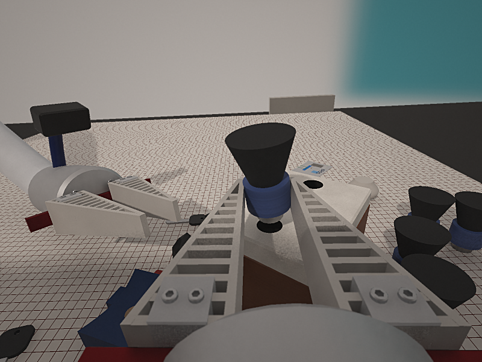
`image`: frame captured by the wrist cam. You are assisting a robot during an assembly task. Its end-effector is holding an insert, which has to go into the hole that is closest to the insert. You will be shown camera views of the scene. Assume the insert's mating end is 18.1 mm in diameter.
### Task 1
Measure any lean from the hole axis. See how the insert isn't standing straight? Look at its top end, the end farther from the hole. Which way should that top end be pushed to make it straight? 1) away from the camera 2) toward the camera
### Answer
1
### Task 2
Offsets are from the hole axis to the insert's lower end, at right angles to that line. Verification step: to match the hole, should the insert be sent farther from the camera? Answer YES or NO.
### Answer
YES
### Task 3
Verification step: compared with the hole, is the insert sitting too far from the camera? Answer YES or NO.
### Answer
NO
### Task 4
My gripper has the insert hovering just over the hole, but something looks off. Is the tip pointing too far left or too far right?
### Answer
Too far right.
